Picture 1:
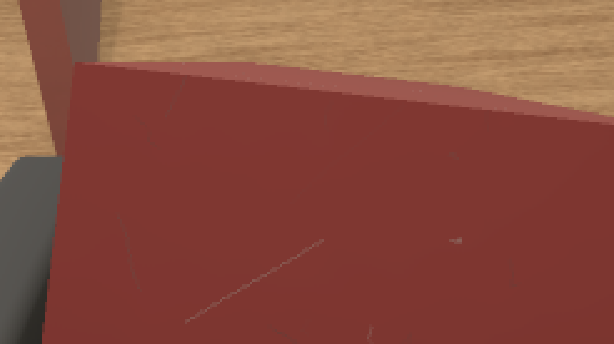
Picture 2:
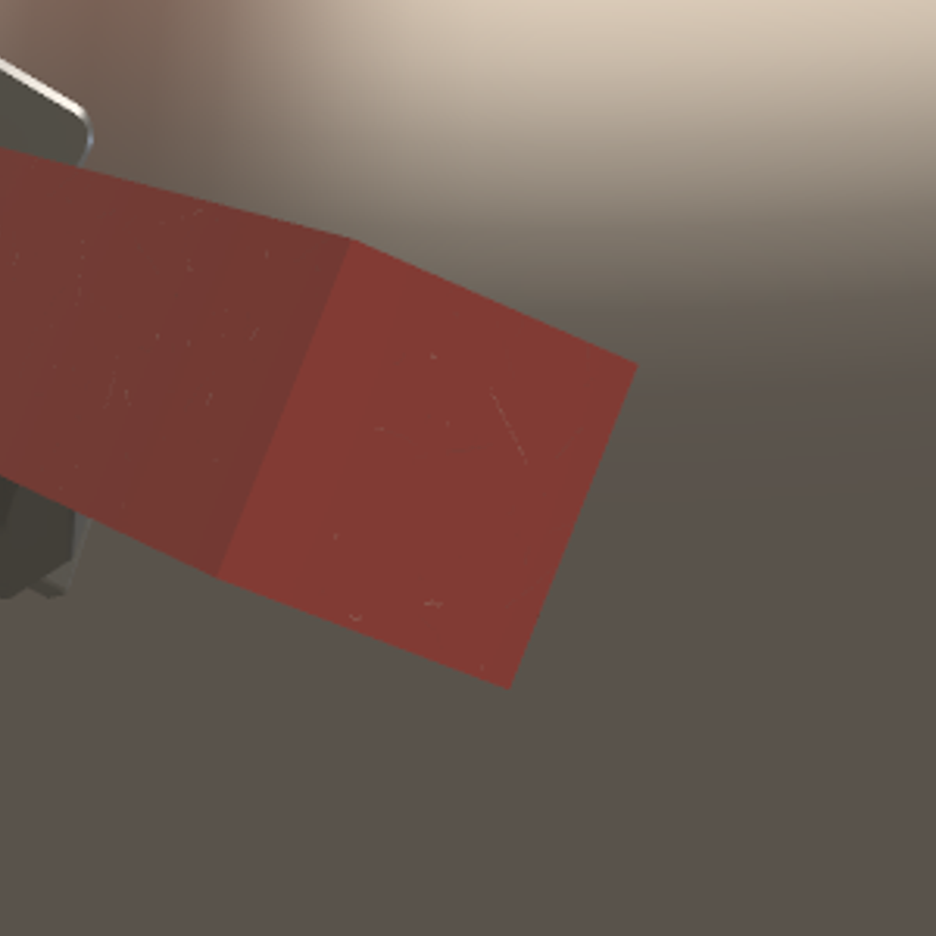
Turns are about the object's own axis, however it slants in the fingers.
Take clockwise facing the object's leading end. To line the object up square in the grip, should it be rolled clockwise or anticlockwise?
Clockwise
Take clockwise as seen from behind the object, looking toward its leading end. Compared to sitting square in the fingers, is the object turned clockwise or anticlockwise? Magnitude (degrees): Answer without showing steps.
Clockwise, 7°
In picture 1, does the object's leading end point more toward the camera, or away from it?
Away
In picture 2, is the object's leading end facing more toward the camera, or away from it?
Toward
